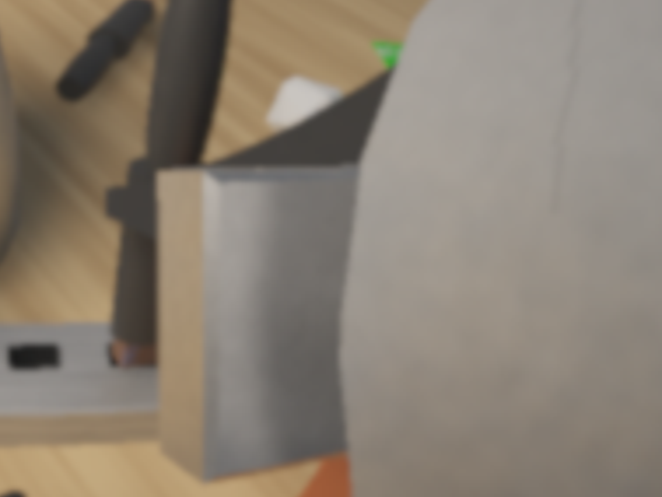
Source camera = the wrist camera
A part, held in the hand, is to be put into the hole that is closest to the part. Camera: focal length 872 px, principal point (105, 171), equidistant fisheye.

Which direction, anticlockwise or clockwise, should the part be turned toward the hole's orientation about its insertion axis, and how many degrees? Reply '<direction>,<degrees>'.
clockwise,15
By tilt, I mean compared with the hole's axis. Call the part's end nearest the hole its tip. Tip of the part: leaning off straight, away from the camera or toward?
Toward
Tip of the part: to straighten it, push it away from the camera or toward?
Away
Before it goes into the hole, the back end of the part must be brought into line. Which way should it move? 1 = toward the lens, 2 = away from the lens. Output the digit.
1
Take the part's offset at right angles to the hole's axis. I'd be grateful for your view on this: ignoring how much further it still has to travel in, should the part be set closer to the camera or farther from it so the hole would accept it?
farther
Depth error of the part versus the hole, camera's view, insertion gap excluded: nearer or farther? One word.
nearer
